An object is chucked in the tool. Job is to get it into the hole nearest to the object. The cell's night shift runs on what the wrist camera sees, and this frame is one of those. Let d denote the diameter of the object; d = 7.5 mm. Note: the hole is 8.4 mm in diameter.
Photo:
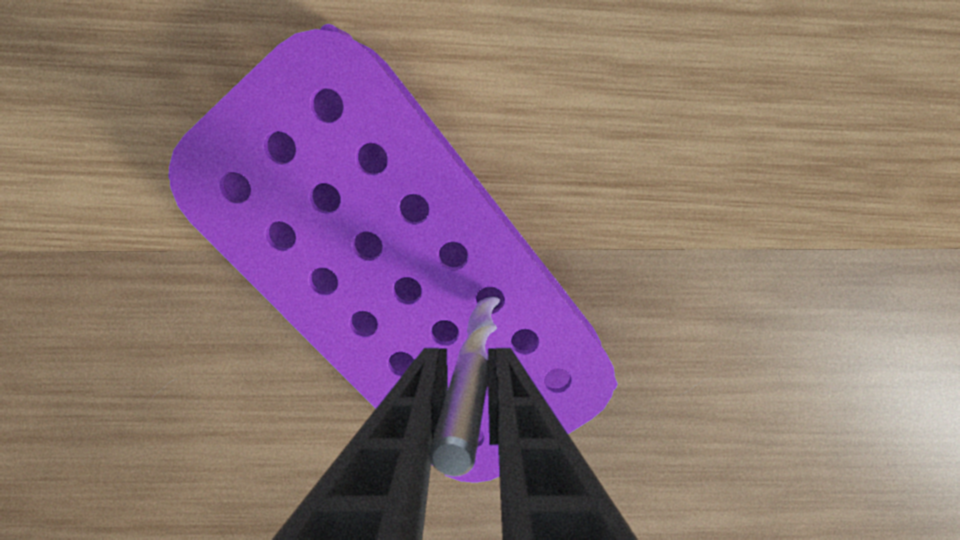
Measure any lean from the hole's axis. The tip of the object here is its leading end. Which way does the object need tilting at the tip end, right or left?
Left
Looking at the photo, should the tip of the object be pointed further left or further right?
It should be pointed further left.
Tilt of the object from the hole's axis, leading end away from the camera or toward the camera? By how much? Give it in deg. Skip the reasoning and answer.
Away, 2 deg
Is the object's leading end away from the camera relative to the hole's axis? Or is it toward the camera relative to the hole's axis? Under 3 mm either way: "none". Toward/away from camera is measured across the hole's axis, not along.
none
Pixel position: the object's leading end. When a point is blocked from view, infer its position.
(487,303)
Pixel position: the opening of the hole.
(489,300)
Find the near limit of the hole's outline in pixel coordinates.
(489,286)
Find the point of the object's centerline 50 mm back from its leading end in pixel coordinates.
(465,400)
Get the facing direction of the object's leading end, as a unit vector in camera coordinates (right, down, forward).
[0.10, -0.30, 0.95]
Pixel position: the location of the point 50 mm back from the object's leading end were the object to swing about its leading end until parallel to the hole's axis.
(490,405)
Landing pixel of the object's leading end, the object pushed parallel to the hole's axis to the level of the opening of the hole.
(487,300)
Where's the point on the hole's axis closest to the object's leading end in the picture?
(490,303)
